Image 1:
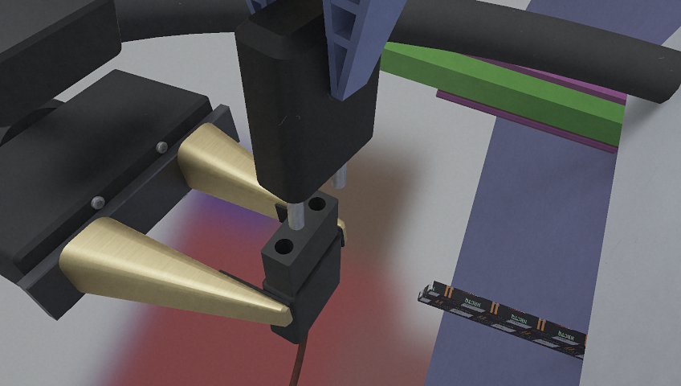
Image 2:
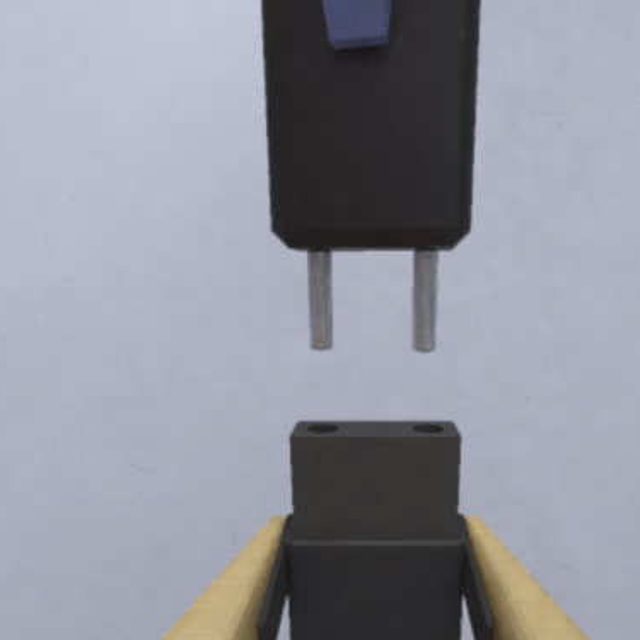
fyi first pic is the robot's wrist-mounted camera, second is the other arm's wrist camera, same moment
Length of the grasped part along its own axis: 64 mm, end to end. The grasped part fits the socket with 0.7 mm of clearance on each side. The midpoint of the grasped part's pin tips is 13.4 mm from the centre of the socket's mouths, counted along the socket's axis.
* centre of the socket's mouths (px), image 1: (301, 224)
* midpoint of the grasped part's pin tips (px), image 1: (318, 203)
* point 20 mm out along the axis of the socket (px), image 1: (298, 182)
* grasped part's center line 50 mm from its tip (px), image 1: (316, 57)
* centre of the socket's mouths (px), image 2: (375, 428)
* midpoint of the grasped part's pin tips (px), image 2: (371, 350)
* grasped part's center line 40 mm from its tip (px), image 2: (371, 110)
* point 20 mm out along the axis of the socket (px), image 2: (375, 315)
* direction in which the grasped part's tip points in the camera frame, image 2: [0.00, 0.97, 0.23]
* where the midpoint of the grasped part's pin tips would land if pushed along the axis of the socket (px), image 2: (372, 420)
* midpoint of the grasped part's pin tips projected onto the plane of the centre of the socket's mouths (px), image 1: (318, 230)
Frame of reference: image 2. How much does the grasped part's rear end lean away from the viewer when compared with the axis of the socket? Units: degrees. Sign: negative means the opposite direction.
0
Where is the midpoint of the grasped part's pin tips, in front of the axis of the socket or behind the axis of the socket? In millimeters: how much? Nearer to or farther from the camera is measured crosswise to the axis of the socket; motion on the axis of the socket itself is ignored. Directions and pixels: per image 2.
behind, 6.0 mm
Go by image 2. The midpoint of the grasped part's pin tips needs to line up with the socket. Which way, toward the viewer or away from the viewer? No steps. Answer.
toward
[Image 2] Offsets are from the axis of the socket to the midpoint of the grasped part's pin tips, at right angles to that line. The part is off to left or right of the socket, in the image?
Left
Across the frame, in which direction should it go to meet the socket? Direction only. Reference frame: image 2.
right
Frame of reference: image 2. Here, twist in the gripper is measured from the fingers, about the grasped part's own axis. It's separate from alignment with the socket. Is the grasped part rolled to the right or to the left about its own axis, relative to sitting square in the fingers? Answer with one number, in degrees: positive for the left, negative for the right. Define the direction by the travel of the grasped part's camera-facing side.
-4
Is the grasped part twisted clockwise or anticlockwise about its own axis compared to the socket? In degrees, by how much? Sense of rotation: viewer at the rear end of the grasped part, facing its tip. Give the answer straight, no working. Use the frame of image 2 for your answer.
clockwise, 8°
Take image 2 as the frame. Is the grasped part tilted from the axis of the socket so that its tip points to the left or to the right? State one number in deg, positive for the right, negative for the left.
0
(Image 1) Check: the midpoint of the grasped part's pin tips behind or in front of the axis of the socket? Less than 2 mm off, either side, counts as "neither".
in front
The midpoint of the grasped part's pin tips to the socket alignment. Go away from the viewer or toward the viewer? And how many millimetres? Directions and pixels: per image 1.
away, 2.8 mm
